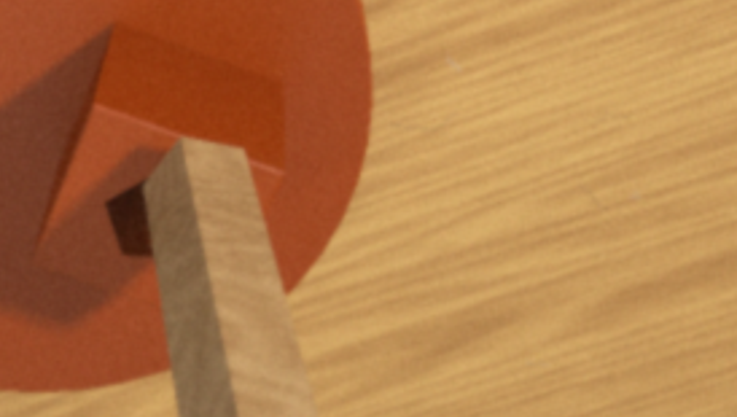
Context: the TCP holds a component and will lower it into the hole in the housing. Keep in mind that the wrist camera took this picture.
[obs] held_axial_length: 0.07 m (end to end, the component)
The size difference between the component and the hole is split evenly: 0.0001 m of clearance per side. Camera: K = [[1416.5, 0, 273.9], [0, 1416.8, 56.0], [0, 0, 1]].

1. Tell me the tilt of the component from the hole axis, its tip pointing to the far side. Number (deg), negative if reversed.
-2
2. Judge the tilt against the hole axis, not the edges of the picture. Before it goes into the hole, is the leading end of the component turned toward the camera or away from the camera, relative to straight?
toward
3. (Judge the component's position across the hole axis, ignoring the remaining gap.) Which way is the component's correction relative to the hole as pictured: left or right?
Left
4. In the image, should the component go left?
Yes
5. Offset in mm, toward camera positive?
11.4 mm
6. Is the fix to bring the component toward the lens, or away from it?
Away from the lens, 11.4 mm.
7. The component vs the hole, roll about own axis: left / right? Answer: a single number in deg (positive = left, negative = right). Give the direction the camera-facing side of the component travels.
22
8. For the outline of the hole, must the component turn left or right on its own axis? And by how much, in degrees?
22° right
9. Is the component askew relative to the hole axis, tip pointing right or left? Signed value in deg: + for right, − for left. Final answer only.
-10
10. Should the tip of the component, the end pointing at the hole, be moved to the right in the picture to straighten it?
Yes
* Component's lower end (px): x=199, y=180
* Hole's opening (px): x=155, y=220
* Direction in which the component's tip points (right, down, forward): [-0.16, -0.46, 0.87]
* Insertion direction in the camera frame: [0.00, -0.41, 0.91]
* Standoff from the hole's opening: 6.9 mm
